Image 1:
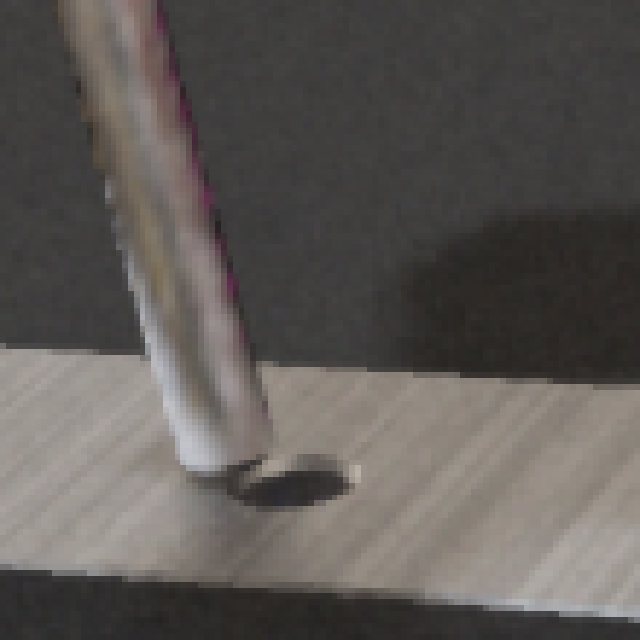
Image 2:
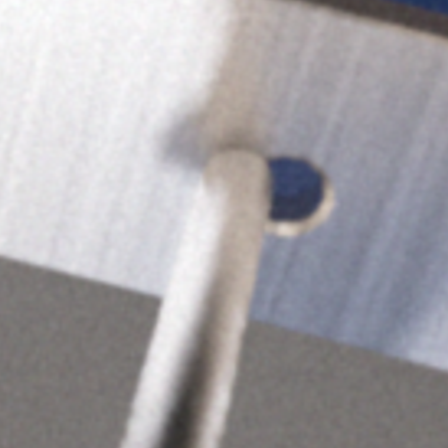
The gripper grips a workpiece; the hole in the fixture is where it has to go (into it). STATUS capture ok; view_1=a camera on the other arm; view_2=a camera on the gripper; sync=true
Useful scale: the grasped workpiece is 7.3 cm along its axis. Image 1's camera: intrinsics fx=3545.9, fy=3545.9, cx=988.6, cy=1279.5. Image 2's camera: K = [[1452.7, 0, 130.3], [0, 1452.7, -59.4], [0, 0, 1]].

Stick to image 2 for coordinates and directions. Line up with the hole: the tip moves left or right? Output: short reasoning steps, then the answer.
Tip at (239, 177), hole at (286, 195)
Gap along the axis ≈ 0.4 mm
Pushed straight in, it lands at (239, 174)
Its miss has a component of 47.0 px left
Scale that way ≈ 11.64 px/mm
Offset = 47.0 / 11.64 = 4.0 mm
=> Right

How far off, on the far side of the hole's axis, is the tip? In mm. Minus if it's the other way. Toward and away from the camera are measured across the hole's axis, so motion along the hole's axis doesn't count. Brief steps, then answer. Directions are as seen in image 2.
Image 2: tip at (239, 177), hole at (286, 195)
Image 1: tip at (232, 464), hole at (293, 481)
Let g be the gap along the axis, d the offset away from image 2's camera, and s the offset to the right in image 2
s ≈ -4.0 mm
In image 2 it looks -1.6 mm out along the axis: 0.55 g + 0.84 d + 0.02 s = -1.6
In image 1 it looks 1.5 mm out along the axis: 0.93 g - 0.37 d - 0.08 s = 1.5
Solving: g = 0.4 mm, d = -2.1 mm
=> -2.1

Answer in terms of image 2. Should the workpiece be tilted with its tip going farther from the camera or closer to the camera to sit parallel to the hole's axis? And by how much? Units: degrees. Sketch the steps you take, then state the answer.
If it were straight, the workpiece would be seen about 33° from end-on
It's seen about 29° from end-on
Its tail end leans 33 - 29 = 4° closer to the camera, so its tip points farther from the camera
=> Closer, 4 degrees
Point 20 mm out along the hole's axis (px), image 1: (239, 157)
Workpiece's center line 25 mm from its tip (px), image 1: (120, 51)
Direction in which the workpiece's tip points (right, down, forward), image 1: [0.15, 0.84, 0.52]
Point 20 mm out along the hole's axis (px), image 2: (289, 346)
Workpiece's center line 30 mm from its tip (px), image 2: (184, 392)
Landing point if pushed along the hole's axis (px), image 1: (233, 471)

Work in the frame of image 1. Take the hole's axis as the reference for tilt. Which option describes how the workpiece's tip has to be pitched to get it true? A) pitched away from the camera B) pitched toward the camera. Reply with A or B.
A

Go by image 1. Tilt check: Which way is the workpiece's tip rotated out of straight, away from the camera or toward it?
The tip is rotated 5° toward the camera.

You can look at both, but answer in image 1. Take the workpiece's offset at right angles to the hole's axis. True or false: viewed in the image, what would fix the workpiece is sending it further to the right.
True

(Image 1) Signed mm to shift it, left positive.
-3.5 mm
